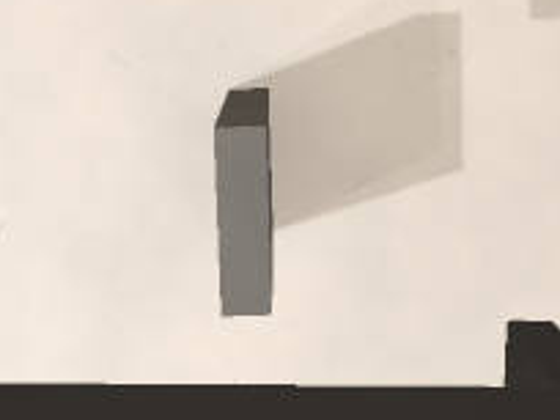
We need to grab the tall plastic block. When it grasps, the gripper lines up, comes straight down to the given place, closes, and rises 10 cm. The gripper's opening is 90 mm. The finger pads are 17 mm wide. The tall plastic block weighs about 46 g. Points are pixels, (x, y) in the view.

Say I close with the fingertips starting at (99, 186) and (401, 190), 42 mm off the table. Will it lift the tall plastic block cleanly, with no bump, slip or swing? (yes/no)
yes
